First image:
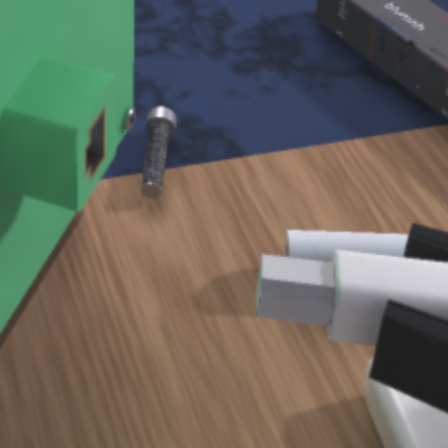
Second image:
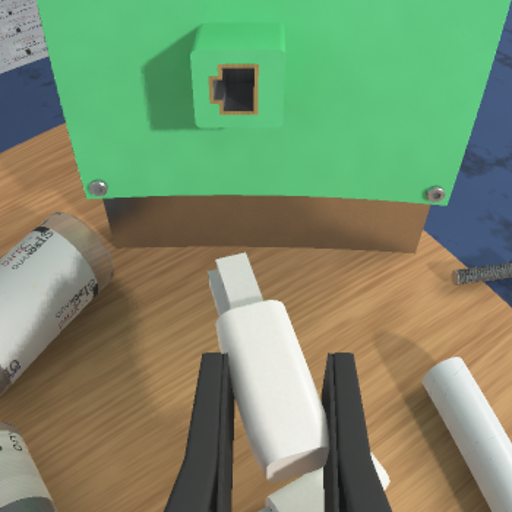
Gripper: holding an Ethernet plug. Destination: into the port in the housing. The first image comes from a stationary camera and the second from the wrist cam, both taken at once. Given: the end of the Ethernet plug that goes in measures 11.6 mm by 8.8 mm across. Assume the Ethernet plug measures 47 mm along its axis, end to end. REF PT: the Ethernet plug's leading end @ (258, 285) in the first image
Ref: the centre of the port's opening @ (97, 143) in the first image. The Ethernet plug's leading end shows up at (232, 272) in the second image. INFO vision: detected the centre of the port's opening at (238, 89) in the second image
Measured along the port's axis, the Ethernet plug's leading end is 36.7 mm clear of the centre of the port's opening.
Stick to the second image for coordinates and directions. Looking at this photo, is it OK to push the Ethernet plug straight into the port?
Not yet. Tilt the Ethernet plug's rear end 17° to the left, pivoting on its tip. Move the Ethernet plug 2.1 mm to the left and 25.5 mm nearer to the camera. Then guide it straight in.
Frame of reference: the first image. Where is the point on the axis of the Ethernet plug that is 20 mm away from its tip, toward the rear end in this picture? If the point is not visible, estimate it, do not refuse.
(355, 297)
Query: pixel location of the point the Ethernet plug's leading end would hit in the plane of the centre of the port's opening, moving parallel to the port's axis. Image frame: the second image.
(239, 172)
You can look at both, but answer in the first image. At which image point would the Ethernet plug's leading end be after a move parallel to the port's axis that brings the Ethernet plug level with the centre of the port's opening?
(97, 235)
